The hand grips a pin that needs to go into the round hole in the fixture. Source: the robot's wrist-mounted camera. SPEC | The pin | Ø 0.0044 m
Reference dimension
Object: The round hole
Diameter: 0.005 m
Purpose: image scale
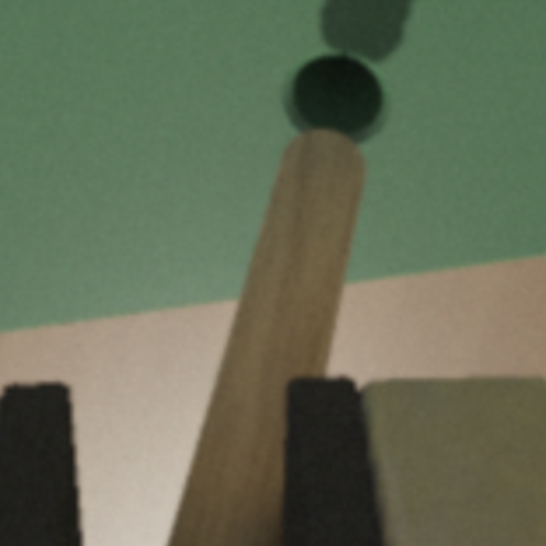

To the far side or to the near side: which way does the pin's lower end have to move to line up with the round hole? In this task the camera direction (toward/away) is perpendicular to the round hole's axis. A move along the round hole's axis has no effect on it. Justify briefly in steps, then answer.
Tip at [325, 160], round hole at [336, 99]
Gap along the axis ≈ 4.0 mm
Pushed straight in, it lands at [334, 123]
Its miss has a component of 24.3 px to the far side
Scale that way ≈ 16.19 px/mm
Offset = 24.3 / 16.19 = 1.5 mm
Answer: near side

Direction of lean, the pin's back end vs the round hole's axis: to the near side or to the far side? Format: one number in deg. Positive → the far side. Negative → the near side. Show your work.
Tip at [325, 160]
20 mm back along its center line: [260, 420]
If it were straight, that would be at [259, 411]
The difference has a component of 8.3 px to the far side
At about 19.34 px/mm, that's 8.3 / 19.34 = 0.4 mm
Its back end leans asin(0.4 / 20) = 1° that way, so its tip points to the near side
Answer: 1

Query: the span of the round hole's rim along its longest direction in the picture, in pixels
93

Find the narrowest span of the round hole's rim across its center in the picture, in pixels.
80

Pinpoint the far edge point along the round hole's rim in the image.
[325, 137]

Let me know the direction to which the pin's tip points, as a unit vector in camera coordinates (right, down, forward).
[0.23, -0.44, 0.87]

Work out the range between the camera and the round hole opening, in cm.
8.1 cm
